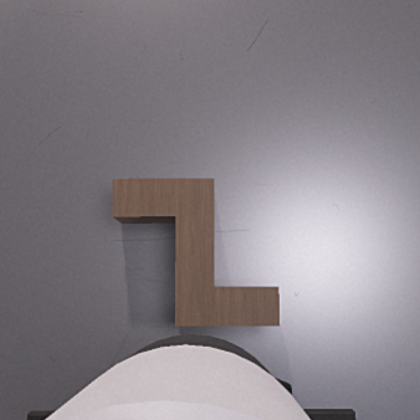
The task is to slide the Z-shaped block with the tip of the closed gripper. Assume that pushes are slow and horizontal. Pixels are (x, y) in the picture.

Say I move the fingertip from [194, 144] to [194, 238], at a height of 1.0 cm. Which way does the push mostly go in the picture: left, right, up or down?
down

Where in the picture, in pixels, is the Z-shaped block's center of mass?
[195, 253]

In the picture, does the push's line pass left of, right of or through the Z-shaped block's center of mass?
Through it

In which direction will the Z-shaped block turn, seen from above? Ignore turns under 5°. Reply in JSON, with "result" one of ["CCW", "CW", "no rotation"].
{"result": "no rotation"}
